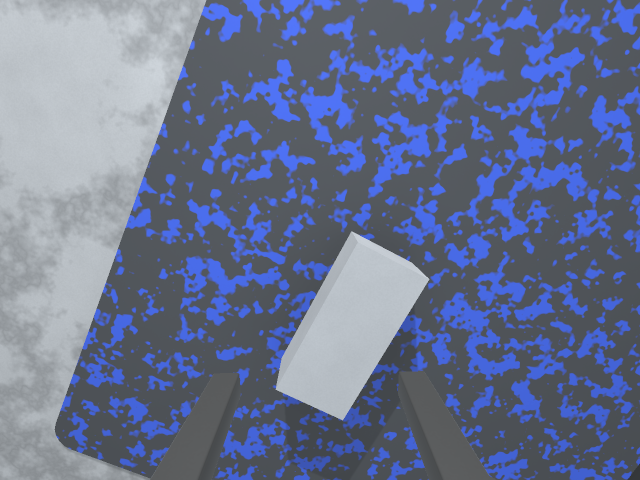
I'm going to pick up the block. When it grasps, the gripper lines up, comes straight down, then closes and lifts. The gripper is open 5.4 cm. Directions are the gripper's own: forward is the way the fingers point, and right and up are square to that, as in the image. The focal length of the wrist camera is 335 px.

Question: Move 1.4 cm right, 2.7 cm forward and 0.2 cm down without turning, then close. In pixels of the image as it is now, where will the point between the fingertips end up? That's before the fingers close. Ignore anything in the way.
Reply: [352, 347]

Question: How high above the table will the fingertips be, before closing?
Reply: 3.2 cm

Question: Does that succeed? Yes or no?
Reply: No

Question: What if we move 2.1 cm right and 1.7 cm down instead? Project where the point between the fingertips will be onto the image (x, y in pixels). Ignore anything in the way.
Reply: [378, 426]

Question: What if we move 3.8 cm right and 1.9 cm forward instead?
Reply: [415, 354]

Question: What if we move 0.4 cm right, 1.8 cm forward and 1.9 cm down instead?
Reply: [329, 399]

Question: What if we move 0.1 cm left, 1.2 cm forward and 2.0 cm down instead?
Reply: [317, 409]
